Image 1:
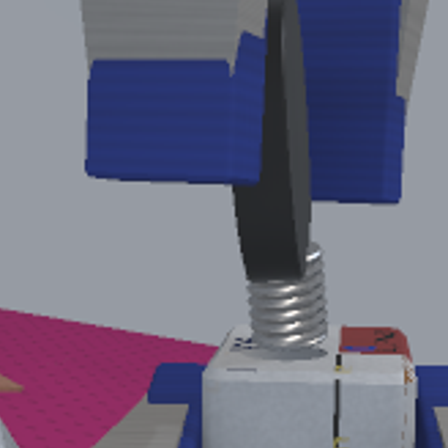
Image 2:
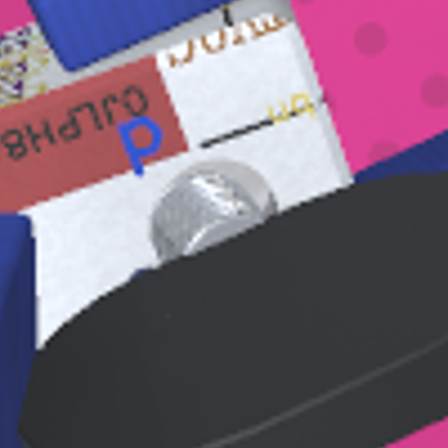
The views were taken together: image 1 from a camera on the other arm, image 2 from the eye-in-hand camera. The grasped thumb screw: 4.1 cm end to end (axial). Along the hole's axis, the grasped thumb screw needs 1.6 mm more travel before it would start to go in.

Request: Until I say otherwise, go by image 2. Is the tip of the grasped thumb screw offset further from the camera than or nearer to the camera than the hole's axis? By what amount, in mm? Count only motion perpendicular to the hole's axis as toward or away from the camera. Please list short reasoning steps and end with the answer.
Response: Image 2: tip at [200, 222], hole at [218, 215]
Image 1: tip at [290, 337], hole at [284, 352]
Let g be the gap along the axis, d the offset away from image 2's camera, and s the offset to the right in image 2
s ≈ -1.7 mm
In image 2 it looks 0.3 mm out along the axis: 0.36 g + 0.93 d + 0.01 s = 0.3
In image 1 it looks 1.9 mm out along the axis: 0.98 g + 0.05 d - 0.18 s = 1.9
Solving: g = 1.6 mm, d = -0.3 mm
Answer: 0.3 mm nearer

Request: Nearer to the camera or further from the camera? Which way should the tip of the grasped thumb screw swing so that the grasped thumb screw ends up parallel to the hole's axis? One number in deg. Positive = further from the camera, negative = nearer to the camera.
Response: 2

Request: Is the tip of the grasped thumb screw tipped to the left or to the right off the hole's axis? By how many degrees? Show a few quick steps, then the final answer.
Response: Tip at [200, 222]
30 mm back along its center line: [304, 358]
If it were straight, that would be at [220, 364]
The difference has a component of 84.0 px to the right
At about 13.19 px/mm, that's 84.0 / 13.19 = 6.4 mm
Its rear end leans asin(6.4 / 30) = 12° that way, so its tip points to the left
Answer: 12° left
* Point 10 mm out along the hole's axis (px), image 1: [285, 272]
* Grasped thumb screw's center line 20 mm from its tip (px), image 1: [277, 181]
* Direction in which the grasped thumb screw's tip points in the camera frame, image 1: [0.07, 0.93, 0.37]
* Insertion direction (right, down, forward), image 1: [-0.02, 0.98, 0.18]
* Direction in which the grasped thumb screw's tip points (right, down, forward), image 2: [-0.32, -0.33, 0.89]
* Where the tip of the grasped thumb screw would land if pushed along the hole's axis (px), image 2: [199, 215]
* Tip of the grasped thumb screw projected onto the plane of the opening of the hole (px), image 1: [290, 350]
